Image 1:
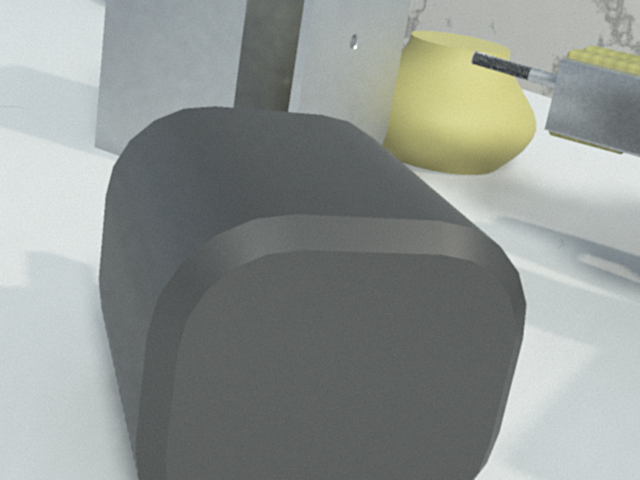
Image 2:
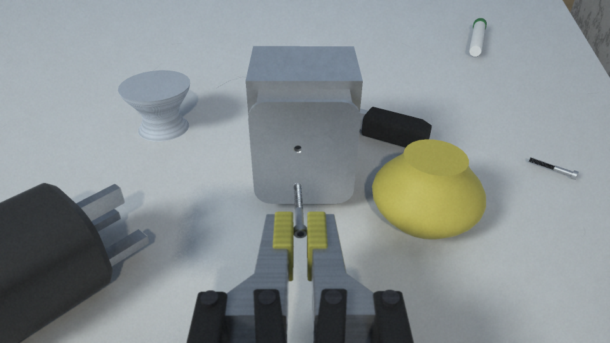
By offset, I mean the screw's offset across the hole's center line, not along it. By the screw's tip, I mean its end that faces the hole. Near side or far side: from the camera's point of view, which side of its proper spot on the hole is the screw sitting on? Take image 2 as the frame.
Near side
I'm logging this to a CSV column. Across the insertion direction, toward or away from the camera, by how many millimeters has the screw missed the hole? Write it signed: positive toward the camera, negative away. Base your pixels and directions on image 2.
3.0
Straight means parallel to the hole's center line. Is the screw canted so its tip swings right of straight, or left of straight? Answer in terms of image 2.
Left
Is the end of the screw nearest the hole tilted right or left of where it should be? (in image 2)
left
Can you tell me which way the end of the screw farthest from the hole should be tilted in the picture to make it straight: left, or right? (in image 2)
Left
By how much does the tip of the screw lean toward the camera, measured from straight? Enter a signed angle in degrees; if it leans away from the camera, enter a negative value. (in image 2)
3°
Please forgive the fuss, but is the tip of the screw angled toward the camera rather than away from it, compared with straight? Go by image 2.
Yes
